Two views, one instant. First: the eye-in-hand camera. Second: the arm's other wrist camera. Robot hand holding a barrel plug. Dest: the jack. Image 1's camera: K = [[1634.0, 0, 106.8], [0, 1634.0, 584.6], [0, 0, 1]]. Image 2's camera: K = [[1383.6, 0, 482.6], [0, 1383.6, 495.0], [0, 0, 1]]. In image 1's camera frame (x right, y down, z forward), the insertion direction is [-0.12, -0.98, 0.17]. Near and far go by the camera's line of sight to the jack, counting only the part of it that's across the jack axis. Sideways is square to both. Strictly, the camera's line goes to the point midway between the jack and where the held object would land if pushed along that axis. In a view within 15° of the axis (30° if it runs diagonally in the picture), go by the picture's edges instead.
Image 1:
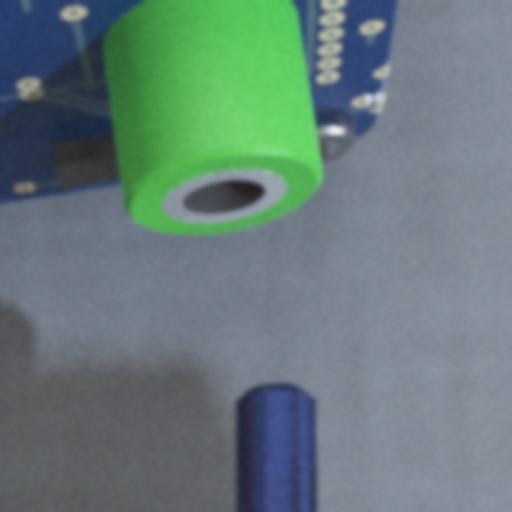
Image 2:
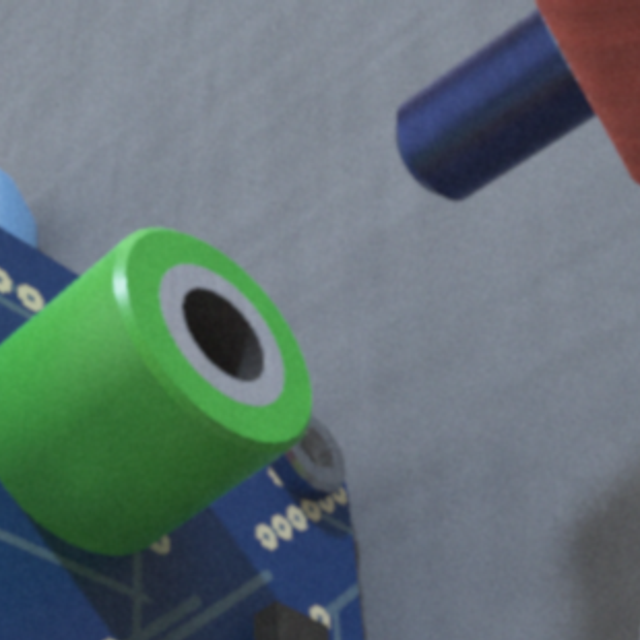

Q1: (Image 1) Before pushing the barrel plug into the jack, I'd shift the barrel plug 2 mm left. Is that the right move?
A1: No. Tilt the barrel plug's tail end 8 degrees right, pivoting on its tip. Then make that move, and push it straight in.
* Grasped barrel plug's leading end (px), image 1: (275, 391)
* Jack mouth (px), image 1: (223, 196)
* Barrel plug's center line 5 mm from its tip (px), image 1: (276, 463)
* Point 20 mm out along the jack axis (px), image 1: (265, 477)
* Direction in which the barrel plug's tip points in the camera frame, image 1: [0.01, -0.98, 0.18]
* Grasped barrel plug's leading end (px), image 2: (422, 159)
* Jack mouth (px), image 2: (223, 334)
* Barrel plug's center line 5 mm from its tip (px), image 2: (501, 106)
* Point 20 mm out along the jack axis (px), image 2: (518, 108)
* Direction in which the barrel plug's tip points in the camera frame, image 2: [-0.77, 0.37, 0.52]
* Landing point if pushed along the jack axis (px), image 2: (222, 314)
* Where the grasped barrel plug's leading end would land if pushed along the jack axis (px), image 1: (246, 193)

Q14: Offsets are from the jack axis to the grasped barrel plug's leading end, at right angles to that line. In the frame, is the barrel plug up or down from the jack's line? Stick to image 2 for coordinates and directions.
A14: It's up from the line in the frame.

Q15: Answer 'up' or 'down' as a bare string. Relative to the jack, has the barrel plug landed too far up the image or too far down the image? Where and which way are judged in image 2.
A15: up
